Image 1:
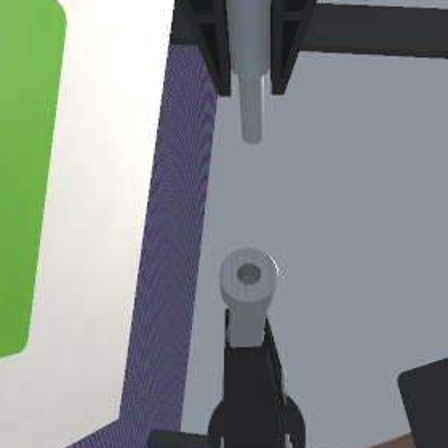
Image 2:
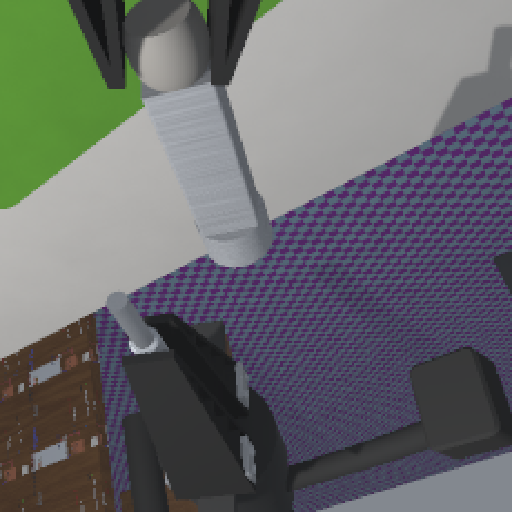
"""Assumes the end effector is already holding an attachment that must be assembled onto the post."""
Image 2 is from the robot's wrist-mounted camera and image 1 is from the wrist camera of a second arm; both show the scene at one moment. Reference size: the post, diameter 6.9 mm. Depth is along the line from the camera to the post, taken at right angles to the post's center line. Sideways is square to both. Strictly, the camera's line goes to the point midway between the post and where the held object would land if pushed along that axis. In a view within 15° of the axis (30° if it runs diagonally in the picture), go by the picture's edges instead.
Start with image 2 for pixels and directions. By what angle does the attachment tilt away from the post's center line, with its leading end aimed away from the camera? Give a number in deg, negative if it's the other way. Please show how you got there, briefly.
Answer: If it were straight, the attachment would be seen about 35° from end-on
It's seen about 39° from end-on
Its back end leans 39 - 35 = 4° further from the camera, so its leading end points nearer to the camera
=> -4
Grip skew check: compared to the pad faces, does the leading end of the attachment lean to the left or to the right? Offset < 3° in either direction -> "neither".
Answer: right
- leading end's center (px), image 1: (249, 273)
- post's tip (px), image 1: (252, 136)
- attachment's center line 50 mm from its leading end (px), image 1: (246, 323)
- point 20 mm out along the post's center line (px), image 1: (254, 174)
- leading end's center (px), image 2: (239, 239)
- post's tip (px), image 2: (116, 301)
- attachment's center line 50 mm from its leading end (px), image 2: (188, 100)
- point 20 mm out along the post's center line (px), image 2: (92, 266)
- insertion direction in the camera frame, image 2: [0.24, 0.49, 0.84]
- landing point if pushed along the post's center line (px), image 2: (249, 272)
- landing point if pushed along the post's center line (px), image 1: (247, 247)
